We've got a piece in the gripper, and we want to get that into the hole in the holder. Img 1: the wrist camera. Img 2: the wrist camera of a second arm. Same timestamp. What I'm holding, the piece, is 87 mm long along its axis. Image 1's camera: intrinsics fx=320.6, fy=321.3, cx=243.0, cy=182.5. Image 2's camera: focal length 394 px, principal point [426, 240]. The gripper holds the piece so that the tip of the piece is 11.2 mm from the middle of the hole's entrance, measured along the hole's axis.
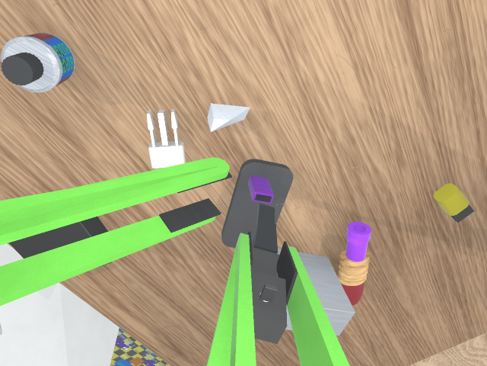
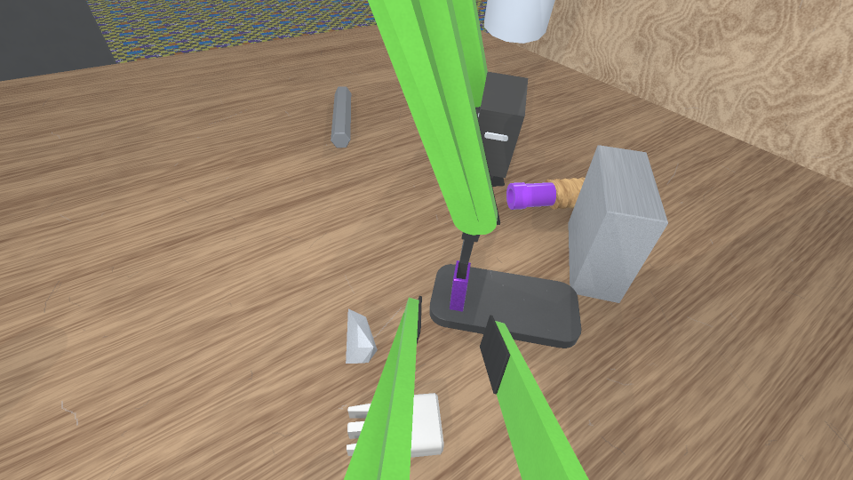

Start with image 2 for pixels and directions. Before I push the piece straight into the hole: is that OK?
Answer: Not yet. Swing the piece's back end 2.9 degrees left and 11.8 degrees to the far side, pivoting on its tip. Then slide it straight in.
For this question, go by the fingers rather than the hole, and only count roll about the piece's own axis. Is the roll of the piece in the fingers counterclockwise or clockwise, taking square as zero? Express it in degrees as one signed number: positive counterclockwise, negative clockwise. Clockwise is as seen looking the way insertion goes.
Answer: -0.3
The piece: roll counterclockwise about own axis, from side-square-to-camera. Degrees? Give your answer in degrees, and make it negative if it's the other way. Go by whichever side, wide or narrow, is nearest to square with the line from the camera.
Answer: 3.6
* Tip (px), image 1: [266, 208]
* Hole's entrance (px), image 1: [263, 198]
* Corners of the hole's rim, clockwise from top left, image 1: [256, 193], [272, 196], [269, 202], [254, 199]
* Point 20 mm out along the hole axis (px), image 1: [269, 215]
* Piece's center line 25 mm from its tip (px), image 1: [265, 232]
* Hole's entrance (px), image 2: [462, 270]
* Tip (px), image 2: [465, 254]
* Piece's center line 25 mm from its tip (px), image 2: [473, 222]
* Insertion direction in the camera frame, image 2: [-0.04, 0.72, 0.69]
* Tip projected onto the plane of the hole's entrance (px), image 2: [462, 270]
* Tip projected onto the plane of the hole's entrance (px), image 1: [263, 198]
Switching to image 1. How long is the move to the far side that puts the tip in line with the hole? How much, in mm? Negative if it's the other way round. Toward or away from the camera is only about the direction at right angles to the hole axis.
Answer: -0.2
